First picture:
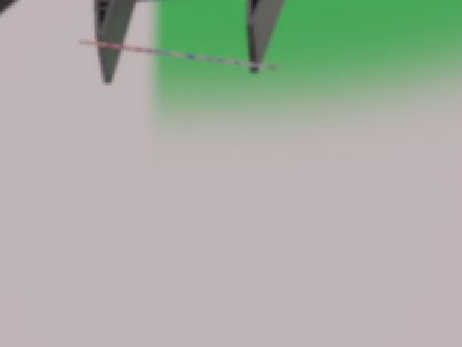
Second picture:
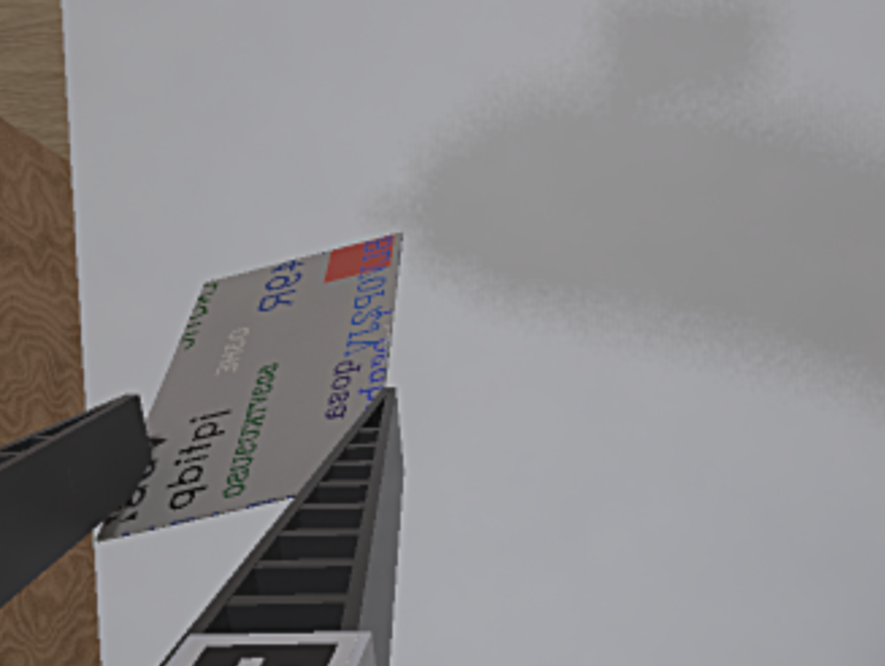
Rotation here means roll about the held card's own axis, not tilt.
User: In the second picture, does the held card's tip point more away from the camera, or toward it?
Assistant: away
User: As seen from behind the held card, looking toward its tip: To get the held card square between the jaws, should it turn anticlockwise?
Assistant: no
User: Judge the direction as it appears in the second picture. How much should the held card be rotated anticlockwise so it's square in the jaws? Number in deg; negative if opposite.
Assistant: -12
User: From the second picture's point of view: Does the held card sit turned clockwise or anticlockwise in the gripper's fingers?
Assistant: anticlockwise
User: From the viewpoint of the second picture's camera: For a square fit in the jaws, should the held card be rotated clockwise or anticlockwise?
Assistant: clockwise
